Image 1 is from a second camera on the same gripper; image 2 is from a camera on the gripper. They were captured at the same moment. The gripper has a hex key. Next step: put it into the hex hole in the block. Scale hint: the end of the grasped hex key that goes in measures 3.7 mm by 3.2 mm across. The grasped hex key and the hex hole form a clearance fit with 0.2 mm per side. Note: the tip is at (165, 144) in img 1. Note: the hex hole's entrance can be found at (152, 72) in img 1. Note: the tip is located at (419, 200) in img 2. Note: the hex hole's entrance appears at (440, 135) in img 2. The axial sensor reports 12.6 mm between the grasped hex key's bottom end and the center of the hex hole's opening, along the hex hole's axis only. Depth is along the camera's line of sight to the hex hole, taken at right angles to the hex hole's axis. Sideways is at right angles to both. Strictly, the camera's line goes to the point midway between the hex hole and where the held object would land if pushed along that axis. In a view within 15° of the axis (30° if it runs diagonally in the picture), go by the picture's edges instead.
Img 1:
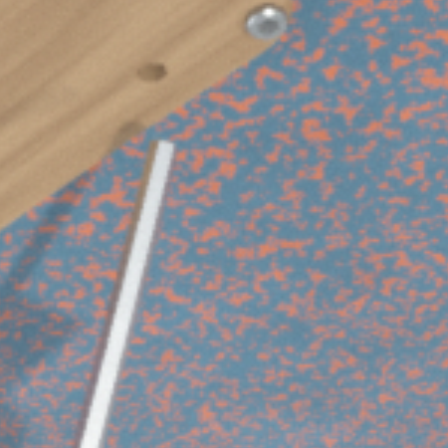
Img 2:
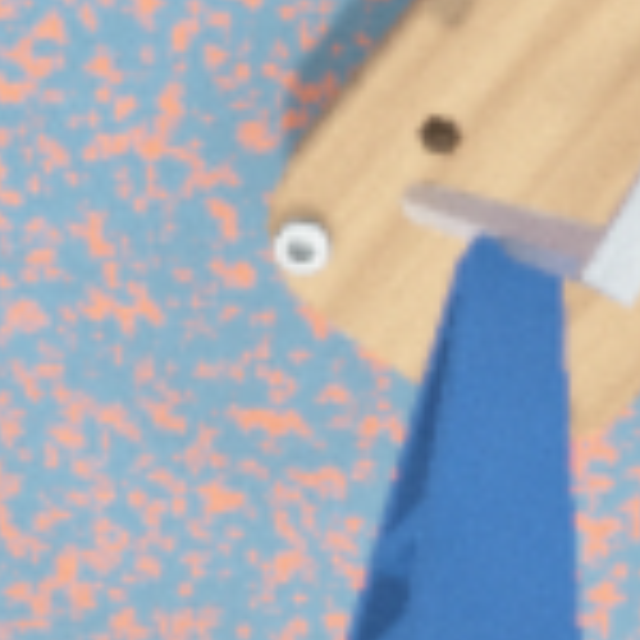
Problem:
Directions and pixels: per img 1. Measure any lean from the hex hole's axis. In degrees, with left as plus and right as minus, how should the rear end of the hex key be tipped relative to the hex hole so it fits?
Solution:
-21°
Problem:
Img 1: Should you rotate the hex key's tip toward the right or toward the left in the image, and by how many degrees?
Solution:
Toward the left, 21°
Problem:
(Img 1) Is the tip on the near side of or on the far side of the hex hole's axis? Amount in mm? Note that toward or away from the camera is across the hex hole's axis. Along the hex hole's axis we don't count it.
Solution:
near side, 0.6 mm
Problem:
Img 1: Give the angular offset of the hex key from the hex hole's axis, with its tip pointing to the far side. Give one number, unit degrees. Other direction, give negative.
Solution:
-18
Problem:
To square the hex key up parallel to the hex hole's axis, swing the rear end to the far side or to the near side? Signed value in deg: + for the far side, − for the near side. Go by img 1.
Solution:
-18
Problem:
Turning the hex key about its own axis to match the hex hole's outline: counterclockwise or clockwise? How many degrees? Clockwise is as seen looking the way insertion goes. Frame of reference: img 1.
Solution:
Hard to tell from this view: somewhere between 27° clockwise and 11° counterclockwise. A closer look or another angle would help.
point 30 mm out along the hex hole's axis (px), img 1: (181, 263)
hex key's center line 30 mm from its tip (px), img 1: (106, 373)
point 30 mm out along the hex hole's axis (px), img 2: (387, 284)
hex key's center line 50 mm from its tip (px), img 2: (530, 235)
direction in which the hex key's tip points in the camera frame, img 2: [-0.26, 0.06, 0.96]
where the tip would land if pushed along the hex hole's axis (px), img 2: (440, 142)
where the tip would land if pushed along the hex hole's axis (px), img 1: (153, 69)
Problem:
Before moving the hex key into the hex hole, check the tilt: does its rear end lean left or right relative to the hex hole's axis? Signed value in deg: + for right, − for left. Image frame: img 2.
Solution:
9
